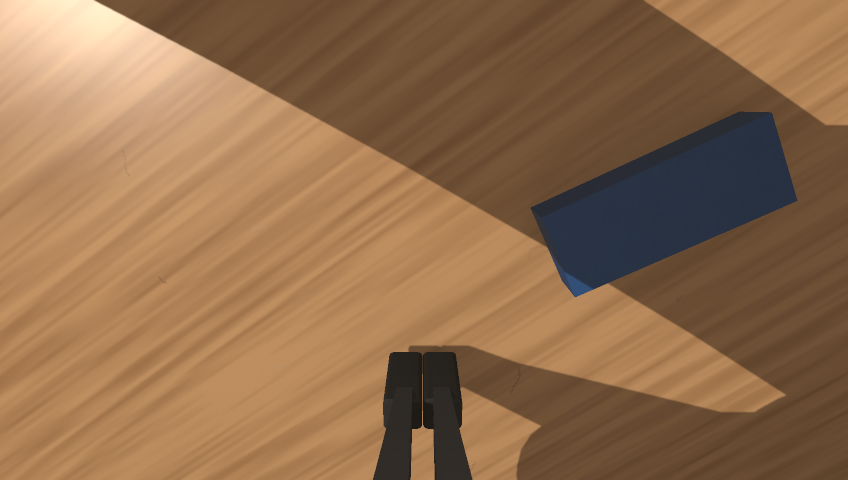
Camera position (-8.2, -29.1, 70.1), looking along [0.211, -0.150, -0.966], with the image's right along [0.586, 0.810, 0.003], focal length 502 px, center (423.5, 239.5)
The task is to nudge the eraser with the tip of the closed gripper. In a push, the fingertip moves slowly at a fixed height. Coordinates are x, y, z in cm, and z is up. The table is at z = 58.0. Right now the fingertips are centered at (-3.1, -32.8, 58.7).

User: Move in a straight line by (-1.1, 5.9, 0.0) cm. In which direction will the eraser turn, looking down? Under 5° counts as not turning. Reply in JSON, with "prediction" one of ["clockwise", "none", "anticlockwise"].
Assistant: {"prediction": "clockwise"}
